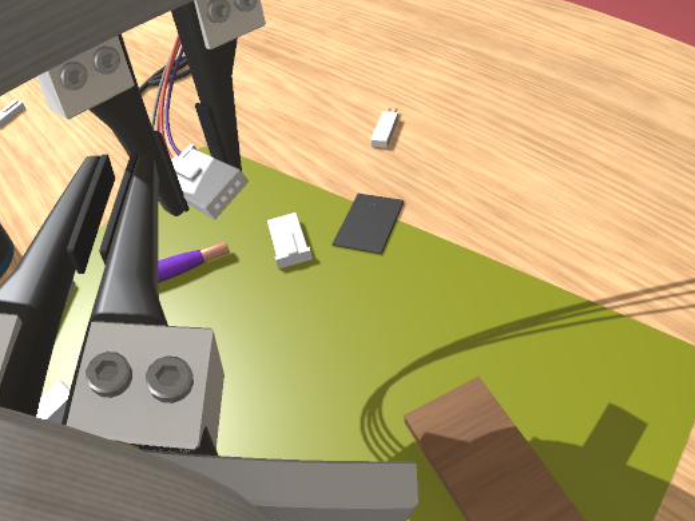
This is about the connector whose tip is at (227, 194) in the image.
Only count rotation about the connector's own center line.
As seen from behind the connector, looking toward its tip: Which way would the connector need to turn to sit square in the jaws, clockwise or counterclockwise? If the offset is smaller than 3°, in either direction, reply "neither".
Counterclockwise
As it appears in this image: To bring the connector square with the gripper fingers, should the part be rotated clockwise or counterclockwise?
Clockwise
